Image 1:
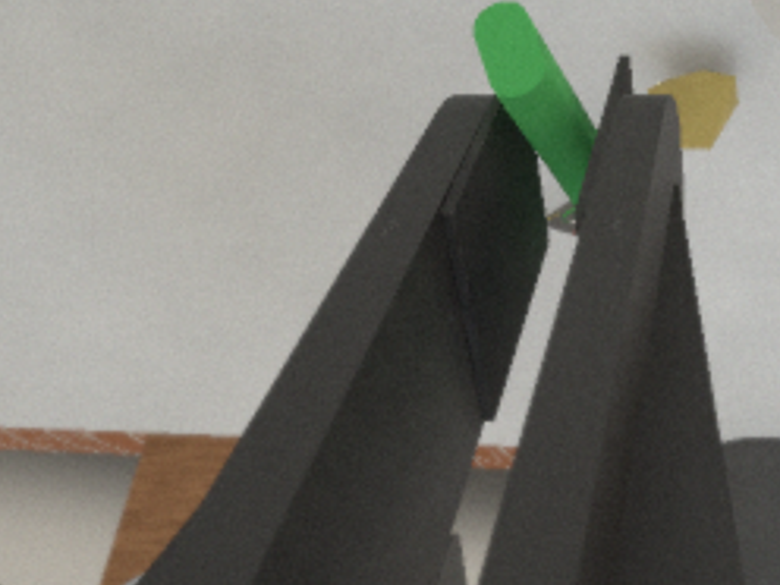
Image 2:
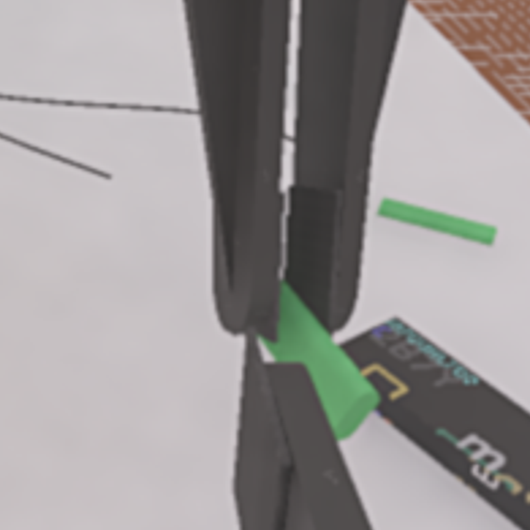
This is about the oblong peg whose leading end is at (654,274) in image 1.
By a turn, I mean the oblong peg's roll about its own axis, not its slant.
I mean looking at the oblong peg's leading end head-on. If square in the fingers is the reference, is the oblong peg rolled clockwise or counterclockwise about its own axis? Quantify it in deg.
Clockwise, 23.0 degrees
